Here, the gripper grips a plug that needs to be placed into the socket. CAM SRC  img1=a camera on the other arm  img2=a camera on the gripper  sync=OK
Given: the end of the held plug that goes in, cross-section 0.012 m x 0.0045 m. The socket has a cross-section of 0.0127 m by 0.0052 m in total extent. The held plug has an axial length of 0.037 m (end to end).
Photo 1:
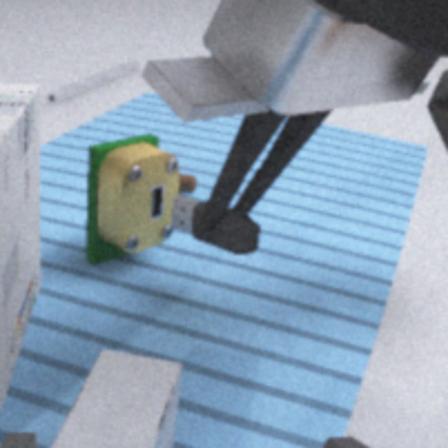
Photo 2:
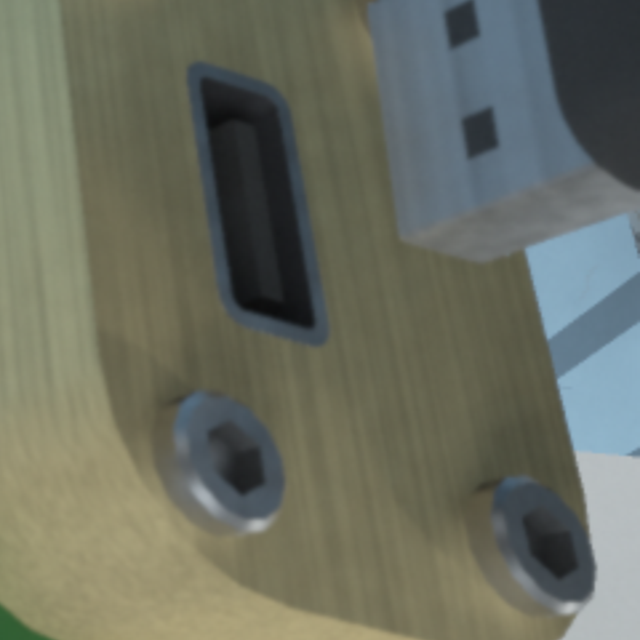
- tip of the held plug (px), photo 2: x=420, y=131
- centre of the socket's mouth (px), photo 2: x=255, y=199
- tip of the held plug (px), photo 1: x=175, y=210
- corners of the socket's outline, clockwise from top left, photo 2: x=196, y=73, x=276, y=99, x=317, y=333, x=232, y=308
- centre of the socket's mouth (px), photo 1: x=157, y=202
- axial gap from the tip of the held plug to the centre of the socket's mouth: 10.4 mm
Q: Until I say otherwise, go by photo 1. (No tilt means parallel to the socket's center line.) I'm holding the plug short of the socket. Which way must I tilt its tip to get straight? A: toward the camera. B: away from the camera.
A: B
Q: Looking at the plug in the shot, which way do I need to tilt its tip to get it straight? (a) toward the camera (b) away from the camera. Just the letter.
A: b
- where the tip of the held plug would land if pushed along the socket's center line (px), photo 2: x=255, y=200
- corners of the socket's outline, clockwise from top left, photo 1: x=153, y=188, x=163, y=186, x=161, y=215, x=151, y=218
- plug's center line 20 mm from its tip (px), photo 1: x=216, y=225
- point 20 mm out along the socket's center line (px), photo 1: x=192, y=219
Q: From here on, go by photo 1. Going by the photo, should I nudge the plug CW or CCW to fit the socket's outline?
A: Nudge it 2° CCW.
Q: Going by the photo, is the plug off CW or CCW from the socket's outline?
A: It's off 2° CW.
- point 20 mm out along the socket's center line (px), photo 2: x=599, y=55
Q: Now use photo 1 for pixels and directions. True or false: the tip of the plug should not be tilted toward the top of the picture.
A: False
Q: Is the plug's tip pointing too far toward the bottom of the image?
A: Yes
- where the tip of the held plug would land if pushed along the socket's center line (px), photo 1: x=157, y=202
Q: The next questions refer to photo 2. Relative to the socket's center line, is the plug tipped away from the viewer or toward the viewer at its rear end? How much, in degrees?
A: 6 degrees toward
